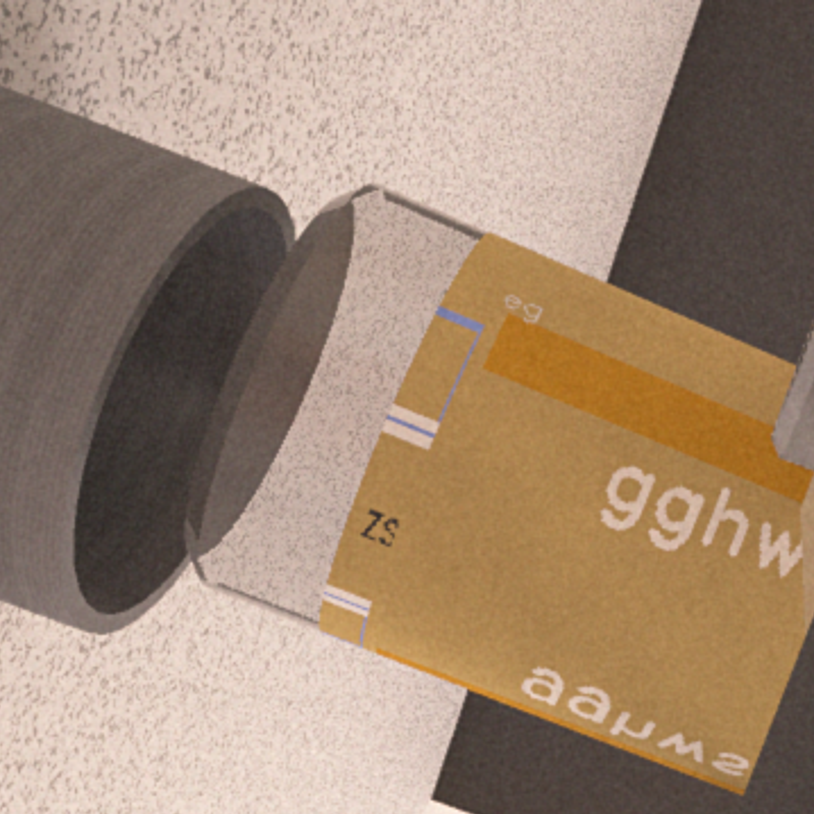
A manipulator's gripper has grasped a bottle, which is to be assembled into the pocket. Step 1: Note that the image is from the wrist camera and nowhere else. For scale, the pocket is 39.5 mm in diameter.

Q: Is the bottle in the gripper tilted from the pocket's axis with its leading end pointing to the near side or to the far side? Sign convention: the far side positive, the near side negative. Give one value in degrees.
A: -6
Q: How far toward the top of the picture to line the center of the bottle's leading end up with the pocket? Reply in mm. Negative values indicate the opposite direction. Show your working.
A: Leading end at (275, 377), pocket at (192, 412)
Gap along the axis ≈ 7.7 mm
Pushed straight in, it lands at (191, 346)
Its miss has a component of 62.5 px toward the top of the picture
Scale that way ≈ 11.16 px/mm
Offset = 62.5 / 11.16 = 5.6 mm
Answer: -5.6
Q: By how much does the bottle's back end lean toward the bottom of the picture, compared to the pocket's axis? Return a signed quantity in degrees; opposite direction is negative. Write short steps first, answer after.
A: Leading end at (275, 377)
30 mm back along its center line: (592, 508)
If it were straight, that would be at (596, 498)
The difference has a component of 10.0 px toward the bottom of the picture
At about 11.11 px/mm, that's 10.0 / 11.11 = 0.9 mm
Its back end leans asin(0.9 / 30) = 2° that way, so its leading end points toward the top of the picture
Answer: 2
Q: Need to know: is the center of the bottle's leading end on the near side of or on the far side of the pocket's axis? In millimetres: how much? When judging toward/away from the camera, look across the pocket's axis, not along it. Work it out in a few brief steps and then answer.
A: Leading end at (275, 377), pocket at (192, 412)
Gap along the axis ≈ 7.7 mm
Pushed straight in, it lands at (191, 346)
Its miss has a component of 24.8 px to the near side
Scale that way ≈ 3.93 px/mm
Offset = 24.8 / 3.93 = 6.3 mm
Answer: near side, 6.3 mm
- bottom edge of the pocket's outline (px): (112, 614)
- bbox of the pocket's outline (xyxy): [74, 207, 288, 613]
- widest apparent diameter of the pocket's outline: 434 px
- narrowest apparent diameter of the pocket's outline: 150 px
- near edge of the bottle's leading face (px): (234, 357)
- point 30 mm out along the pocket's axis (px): (501, 528)
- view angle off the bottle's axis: 79°
